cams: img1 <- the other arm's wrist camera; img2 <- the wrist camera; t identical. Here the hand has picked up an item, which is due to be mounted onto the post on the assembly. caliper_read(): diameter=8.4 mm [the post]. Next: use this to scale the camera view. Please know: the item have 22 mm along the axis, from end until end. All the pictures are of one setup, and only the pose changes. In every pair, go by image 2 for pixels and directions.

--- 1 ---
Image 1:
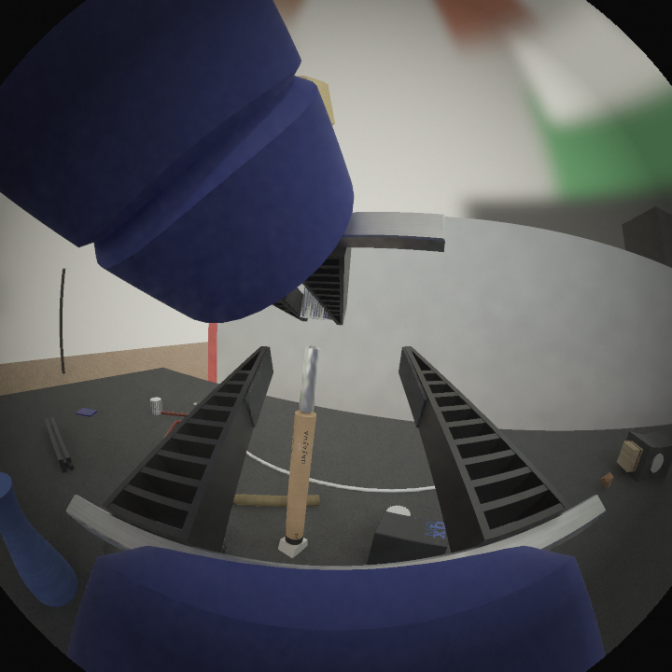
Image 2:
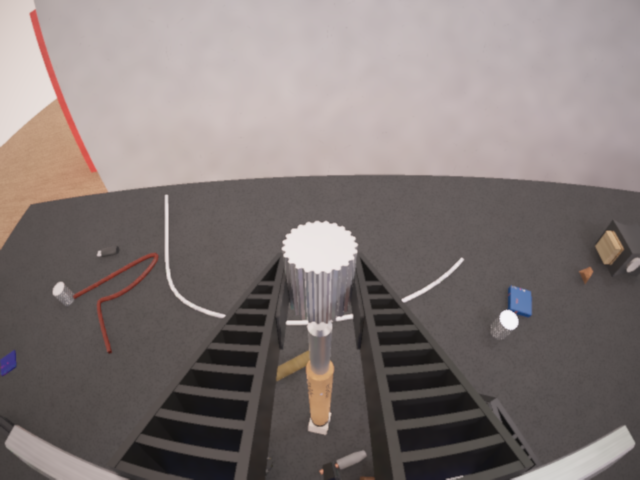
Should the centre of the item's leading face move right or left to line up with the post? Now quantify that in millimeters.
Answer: 0 mm
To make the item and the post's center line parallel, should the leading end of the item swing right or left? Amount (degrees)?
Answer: 0°
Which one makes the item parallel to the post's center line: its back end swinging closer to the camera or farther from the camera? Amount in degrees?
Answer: 0°
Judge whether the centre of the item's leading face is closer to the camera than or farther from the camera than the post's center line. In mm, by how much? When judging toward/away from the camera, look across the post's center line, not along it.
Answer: 0 mm

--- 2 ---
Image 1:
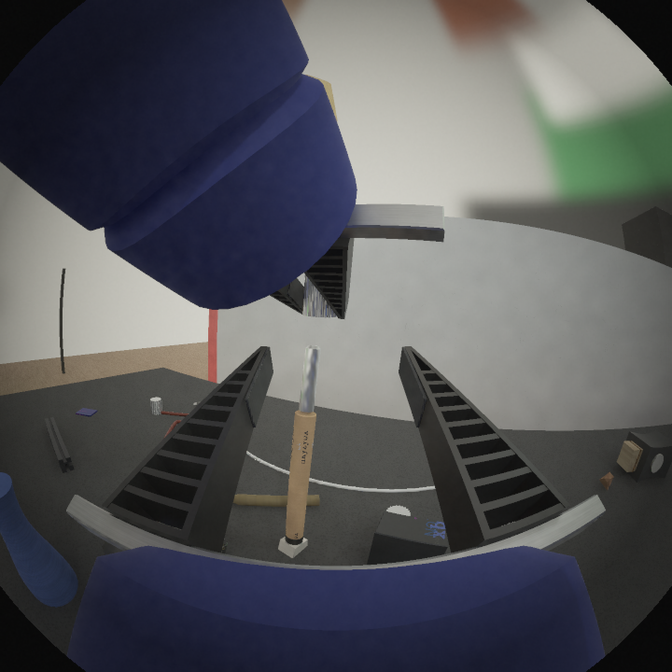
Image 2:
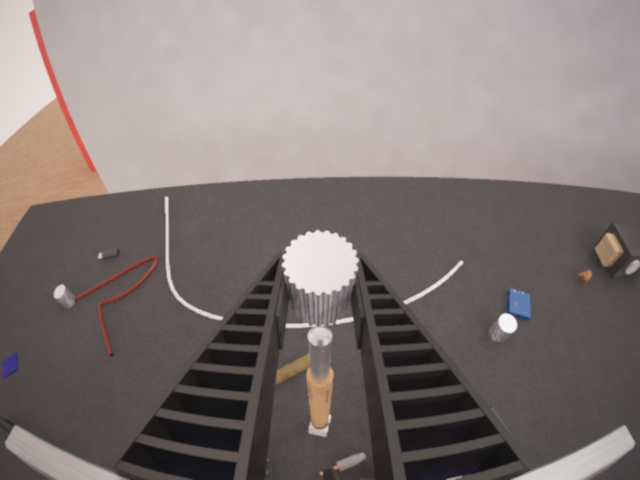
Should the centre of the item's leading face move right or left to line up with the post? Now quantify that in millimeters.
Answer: 0 mm
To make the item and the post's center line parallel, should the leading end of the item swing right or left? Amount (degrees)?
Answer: 0°
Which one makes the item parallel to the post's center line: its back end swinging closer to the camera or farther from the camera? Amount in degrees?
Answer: Farther, 11°
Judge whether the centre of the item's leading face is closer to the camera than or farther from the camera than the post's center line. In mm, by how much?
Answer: Farther, 3 mm

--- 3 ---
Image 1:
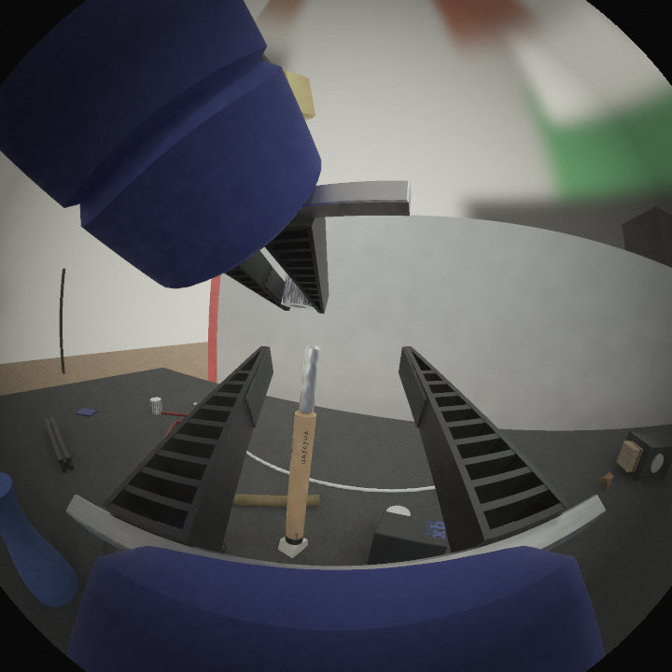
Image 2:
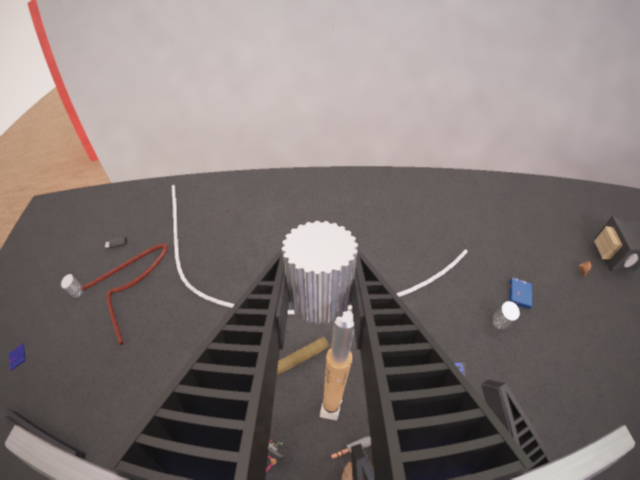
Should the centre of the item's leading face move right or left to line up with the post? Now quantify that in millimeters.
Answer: Right, 9 mm
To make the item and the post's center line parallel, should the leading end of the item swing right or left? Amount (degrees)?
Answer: Left, 1°
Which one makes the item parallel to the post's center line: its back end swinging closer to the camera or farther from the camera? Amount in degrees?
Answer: Closer, 2°
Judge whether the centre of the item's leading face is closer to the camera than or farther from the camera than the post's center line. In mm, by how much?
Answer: Closer, 6 mm

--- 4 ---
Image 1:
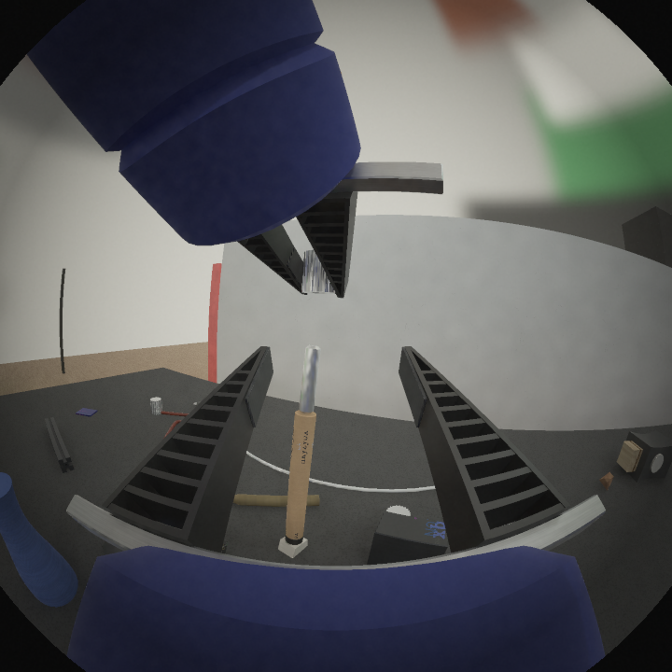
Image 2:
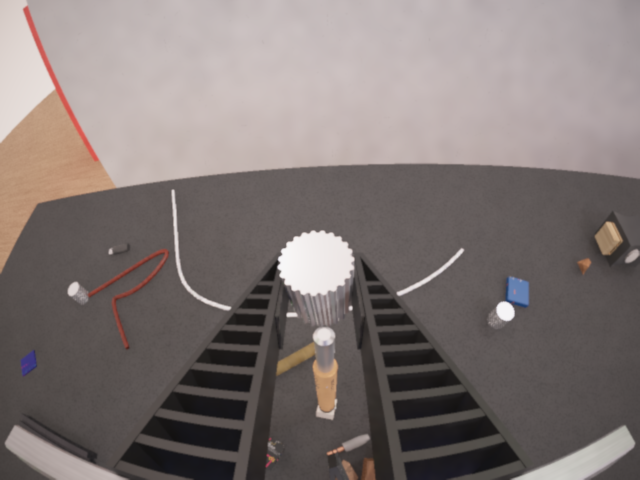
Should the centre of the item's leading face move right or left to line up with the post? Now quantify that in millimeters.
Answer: 0 mm
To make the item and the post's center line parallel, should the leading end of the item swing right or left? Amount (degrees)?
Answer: Left, 3°
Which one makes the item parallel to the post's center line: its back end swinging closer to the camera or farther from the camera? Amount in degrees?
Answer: Farther, 7°
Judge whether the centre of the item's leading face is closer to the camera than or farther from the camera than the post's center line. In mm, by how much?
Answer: Closer, 2 mm

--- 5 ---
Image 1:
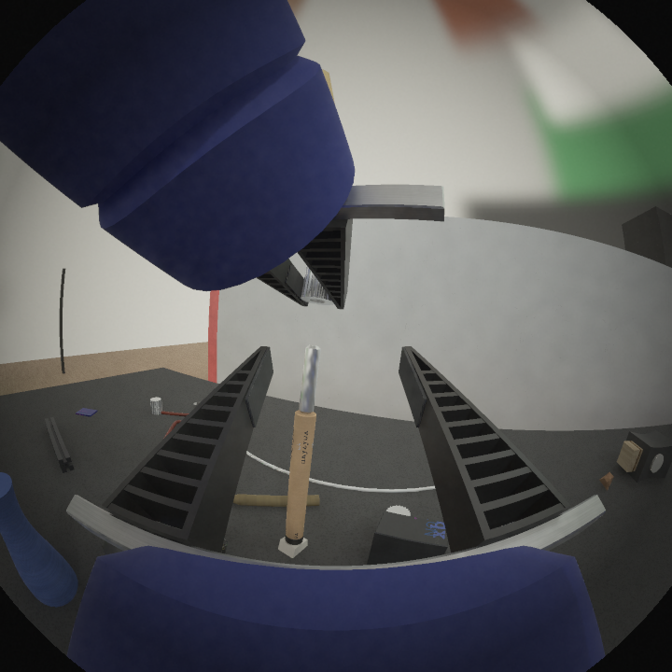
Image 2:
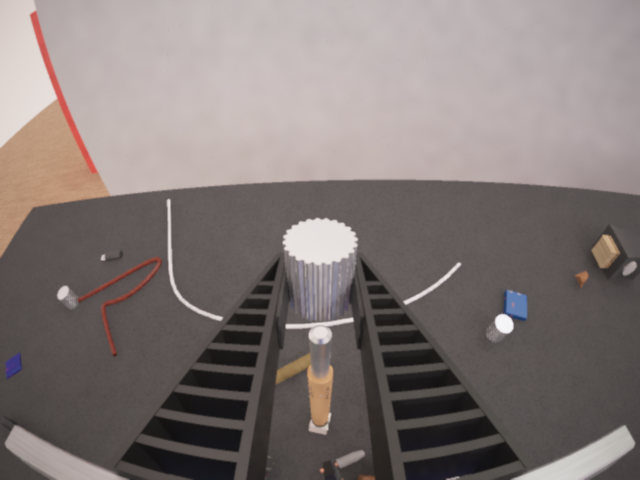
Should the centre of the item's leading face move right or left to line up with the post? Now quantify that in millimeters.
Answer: 0 mm
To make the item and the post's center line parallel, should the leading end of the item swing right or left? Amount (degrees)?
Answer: 0°
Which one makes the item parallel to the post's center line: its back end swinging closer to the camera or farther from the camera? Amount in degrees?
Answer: Closer, 4°
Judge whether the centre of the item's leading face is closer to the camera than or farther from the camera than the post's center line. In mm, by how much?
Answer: Closer, 2 mm
